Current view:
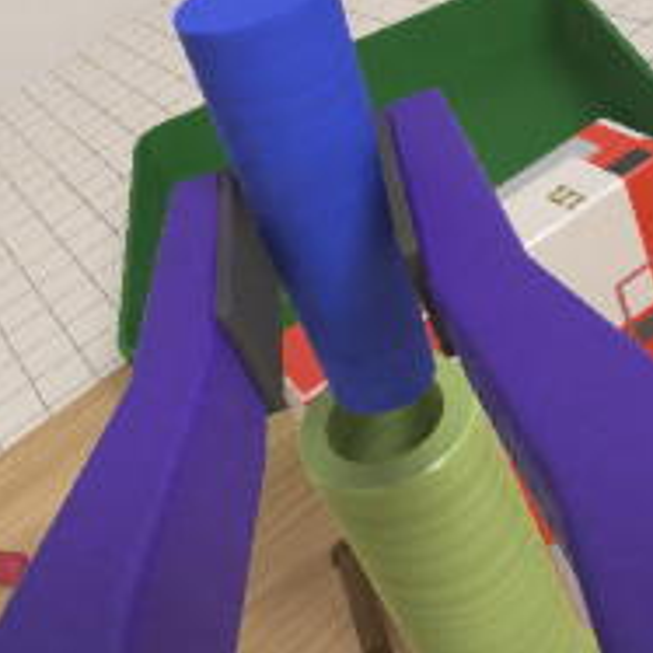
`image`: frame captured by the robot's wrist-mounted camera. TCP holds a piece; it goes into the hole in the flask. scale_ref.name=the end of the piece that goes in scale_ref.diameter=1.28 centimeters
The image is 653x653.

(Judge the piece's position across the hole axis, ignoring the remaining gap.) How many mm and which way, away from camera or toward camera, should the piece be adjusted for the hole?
3 mm away from the camera.
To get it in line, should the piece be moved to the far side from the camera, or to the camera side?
To the far side from the camera, 3 mm.
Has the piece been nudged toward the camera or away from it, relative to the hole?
Toward it
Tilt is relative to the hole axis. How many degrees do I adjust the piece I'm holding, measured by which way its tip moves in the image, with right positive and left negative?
6°
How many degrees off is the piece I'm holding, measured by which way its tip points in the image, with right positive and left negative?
-6°
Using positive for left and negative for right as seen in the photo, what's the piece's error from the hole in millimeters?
-2 mm
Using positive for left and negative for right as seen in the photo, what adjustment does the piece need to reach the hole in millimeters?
+2 mm
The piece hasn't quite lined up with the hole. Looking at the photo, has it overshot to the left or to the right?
It has overshot to the right.
